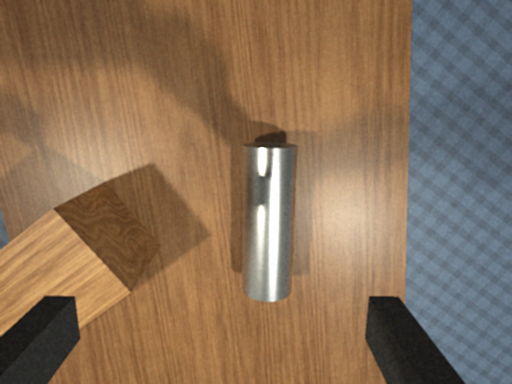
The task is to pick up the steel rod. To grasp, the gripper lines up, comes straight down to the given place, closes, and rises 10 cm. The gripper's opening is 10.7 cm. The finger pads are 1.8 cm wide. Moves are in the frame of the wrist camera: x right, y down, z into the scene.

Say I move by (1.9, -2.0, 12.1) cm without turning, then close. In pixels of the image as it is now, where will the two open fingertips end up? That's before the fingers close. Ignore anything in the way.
(190, 228) and (338, 228)

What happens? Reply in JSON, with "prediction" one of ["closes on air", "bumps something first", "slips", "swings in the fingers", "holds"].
{"prediction": "holds"}

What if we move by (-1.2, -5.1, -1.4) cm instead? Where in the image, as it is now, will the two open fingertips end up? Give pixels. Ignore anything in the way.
(22, 175) and (342, 177)

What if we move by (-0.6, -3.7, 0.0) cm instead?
(63, 215) and (348, 216)

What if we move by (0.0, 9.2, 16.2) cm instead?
(177, 355) and (304, 355)

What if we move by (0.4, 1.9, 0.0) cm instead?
(90, 364) and (375, 364)
